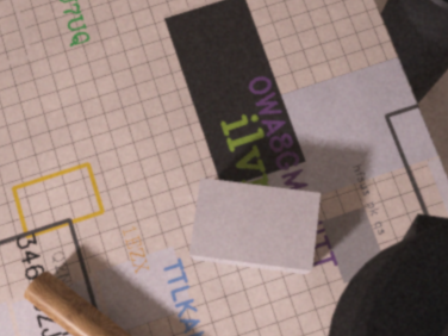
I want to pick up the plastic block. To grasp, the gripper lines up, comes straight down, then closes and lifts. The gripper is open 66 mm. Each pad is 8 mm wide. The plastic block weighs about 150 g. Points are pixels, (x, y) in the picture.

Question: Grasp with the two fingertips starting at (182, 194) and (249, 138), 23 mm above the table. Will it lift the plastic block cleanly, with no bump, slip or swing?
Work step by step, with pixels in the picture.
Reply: Way in: clear.
The fingers overlap it by 12 mm from their tips.
They only catch its edge, so the first finger pushes it aside.
Answer: No
